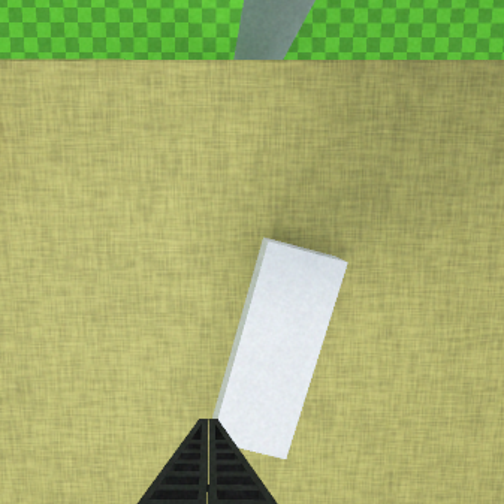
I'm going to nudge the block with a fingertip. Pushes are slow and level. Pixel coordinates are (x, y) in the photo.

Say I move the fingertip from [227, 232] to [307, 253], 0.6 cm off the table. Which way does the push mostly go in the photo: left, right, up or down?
right

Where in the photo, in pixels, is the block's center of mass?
[274, 347]

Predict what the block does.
It slides, and turns clockwise by about 25° (seen from above).
